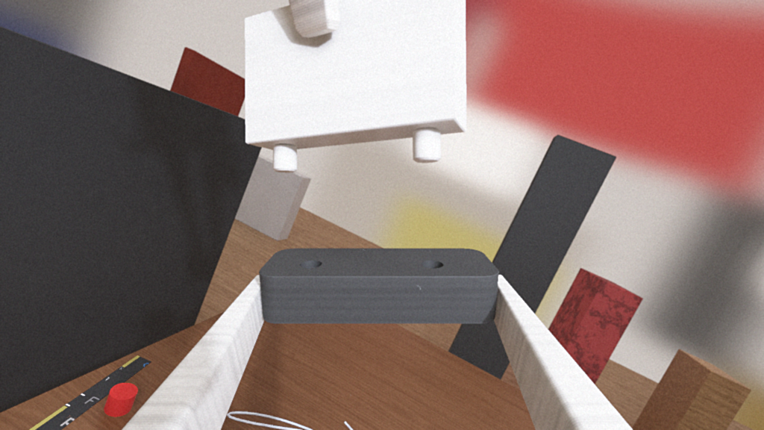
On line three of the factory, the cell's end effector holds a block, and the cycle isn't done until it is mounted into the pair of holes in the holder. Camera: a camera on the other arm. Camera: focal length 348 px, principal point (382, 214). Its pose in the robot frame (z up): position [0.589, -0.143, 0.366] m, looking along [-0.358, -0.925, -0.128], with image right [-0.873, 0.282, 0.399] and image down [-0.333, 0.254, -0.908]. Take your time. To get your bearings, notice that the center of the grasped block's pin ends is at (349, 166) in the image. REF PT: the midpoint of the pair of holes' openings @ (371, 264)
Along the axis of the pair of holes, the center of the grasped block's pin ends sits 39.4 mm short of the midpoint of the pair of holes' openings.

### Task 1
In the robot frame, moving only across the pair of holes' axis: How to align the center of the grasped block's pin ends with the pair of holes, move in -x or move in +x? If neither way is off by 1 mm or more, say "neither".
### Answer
-x

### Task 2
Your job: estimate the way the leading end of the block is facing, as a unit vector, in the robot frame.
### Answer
[-0.34, 0.26, -0.90]

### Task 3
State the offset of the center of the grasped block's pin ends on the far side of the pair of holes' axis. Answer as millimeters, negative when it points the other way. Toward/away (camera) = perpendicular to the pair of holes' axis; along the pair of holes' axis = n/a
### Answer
-23.2

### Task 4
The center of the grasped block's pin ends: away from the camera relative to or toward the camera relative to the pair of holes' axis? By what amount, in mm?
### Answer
toward, 23.2 mm

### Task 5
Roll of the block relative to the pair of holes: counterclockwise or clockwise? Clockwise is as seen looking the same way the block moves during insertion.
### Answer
clockwise

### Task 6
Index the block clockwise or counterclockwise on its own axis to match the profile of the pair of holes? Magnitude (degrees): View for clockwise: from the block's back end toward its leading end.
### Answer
counterclockwise, 23 deg

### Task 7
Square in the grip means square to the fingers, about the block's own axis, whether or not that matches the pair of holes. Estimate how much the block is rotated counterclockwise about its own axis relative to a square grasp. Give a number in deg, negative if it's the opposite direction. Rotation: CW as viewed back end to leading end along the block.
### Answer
17

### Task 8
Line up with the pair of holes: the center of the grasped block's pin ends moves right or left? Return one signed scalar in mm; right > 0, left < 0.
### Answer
7.0

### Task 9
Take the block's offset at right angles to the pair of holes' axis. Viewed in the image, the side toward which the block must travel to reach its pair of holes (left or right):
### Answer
Right

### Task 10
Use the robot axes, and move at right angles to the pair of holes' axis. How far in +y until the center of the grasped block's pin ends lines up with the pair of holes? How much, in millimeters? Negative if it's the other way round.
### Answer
-21.0

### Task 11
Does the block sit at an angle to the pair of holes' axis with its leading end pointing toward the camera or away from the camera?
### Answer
toward

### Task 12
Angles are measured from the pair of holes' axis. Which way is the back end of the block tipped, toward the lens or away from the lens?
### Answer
Away from the lens

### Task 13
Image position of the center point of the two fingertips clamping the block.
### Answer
(348, 39)

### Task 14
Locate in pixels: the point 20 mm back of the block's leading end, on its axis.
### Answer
(349, 99)

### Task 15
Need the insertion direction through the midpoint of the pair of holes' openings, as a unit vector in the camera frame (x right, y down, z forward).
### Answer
[0.00, 0.98, 0.22]

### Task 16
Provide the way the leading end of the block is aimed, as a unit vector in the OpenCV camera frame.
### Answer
[0.01, 1.00, -0.01]

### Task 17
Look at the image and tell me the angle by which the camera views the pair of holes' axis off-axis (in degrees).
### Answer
69 deg

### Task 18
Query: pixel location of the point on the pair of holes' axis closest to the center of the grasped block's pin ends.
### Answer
(371, 161)

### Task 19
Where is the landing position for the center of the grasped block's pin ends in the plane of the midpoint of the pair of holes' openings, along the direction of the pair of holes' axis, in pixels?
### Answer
(352, 290)
